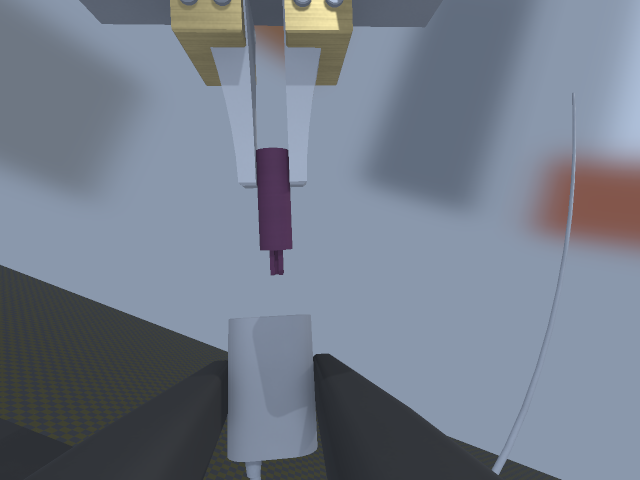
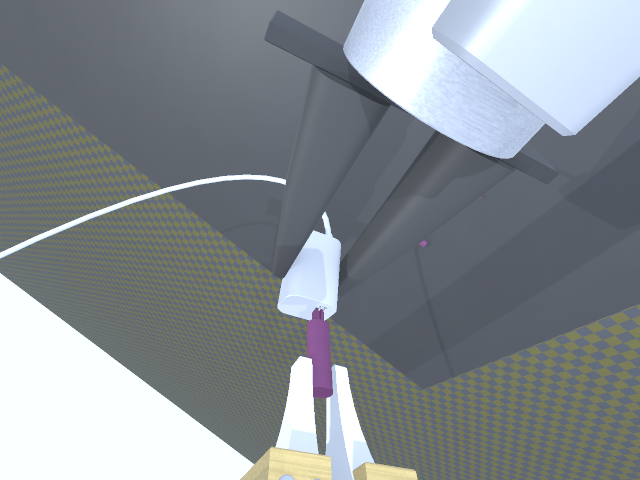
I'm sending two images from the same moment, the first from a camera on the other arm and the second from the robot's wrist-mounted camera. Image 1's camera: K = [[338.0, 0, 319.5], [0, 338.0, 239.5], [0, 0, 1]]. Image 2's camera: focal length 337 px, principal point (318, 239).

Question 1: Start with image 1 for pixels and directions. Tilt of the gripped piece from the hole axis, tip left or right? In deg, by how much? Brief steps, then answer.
Tip at (277, 274)
30 mm back along its center line: (273, 174)
If it were straight, that would be at (274, 182)
The difference has a component of 2.2 px left
At about 3.24 px/mm, that's 2.2 / 3.24 = 0.7 mm
Its tail end leans asin(0.7 / 30) = 1° that way, so its tip points right
Answer: right, 1°
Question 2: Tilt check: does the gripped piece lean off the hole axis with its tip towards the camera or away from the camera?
away
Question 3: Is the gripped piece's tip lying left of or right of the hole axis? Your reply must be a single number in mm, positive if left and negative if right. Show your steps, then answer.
Tip at (277, 274), hole at (252, 317)
Gap along the axis ≈ 11.9 mm
Pushed straight in, it lands at (278, 314)
Its miss has a component of 26.2 px right
Scale that way ≈ 3.16 px/mm
Offset = 26.2 / 3.16 = 8.3 mm
Answer: -8.3
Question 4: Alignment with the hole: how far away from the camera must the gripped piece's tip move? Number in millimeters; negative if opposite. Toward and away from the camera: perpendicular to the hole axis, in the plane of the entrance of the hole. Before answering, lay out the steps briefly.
Image 1: tip at (277, 274), hole at (252, 317)
Image 2: tip at (317, 311), hole at (321, 308)
Let g be the gap along the axis, d the offset away from image 1's camera, and s the offset to the right in image 1
s ≈ 8.3 mm
In image 1 it looks 12.4 mm out along the axis: 1.0 g - 0.02 d = 12.4
In image 2 it looks 1.3 mm out along the axis: 0.9 g + 0.41 d - 0.13 s = 1.3
Solving: g = 12.0 mm, d = -20.5 mm
Answer: 20.5
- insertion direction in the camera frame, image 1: [0.06, 0.97, -0.24]
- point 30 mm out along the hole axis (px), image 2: (316, 367)
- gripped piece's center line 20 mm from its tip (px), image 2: (318, 350)
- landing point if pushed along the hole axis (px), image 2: (320, 287)
